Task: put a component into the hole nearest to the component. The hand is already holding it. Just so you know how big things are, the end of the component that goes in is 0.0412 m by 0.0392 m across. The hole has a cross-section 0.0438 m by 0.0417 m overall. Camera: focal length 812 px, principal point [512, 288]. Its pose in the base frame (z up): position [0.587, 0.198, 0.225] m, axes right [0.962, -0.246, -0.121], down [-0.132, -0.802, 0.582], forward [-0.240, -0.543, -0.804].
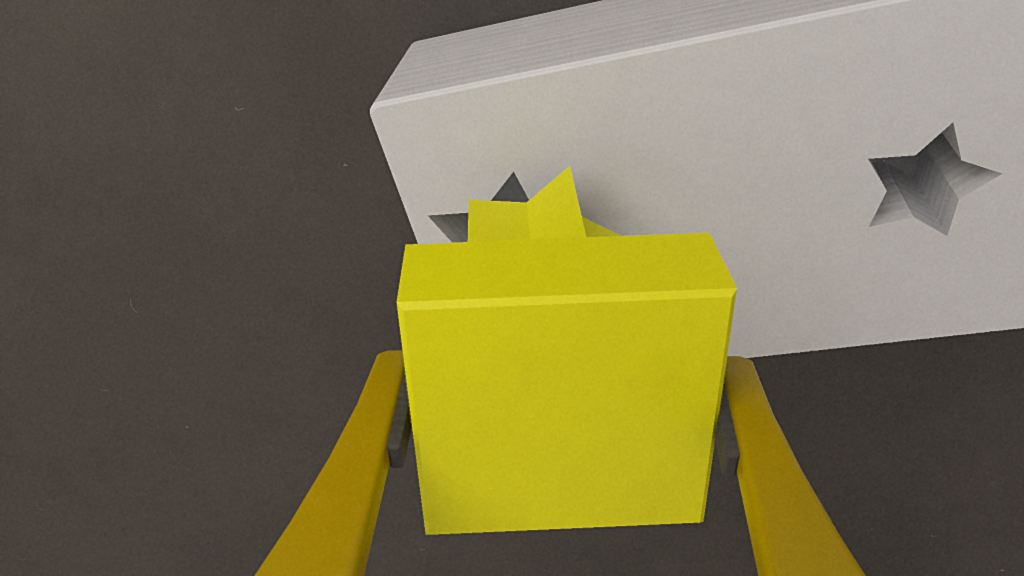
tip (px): [542, 242]
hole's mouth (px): [508, 247]
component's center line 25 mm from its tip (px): [549, 298]
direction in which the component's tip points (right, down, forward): [-0.03, -0.54, 0.84]
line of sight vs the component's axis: 30 degrees
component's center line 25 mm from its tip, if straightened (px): [531, 302]
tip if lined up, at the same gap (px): [503, 270]
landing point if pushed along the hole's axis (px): [545, 221]
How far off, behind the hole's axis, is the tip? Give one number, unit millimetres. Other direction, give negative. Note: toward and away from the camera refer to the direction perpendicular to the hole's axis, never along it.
-10
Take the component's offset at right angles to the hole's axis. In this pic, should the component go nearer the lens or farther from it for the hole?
Farther
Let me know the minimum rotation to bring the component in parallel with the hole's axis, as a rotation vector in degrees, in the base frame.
[1, -9, 0]
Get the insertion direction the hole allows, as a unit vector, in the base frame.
[0.00, 0.00, -1.00]
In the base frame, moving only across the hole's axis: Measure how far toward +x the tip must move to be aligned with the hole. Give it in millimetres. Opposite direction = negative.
-12
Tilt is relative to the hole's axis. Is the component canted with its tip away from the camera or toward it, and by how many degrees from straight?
Tip away from the camera, 5°
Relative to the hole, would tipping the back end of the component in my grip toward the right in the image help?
No
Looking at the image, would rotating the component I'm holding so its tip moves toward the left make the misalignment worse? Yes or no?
Yes
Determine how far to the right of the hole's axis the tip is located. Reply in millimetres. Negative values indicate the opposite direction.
+8
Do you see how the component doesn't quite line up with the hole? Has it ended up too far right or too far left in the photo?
It's ended up too far right.
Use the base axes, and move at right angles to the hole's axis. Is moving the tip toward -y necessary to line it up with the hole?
yes
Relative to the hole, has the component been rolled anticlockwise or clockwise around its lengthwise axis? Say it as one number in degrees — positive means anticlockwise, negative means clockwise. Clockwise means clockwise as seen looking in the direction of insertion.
-13
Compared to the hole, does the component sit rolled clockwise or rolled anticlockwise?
clockwise
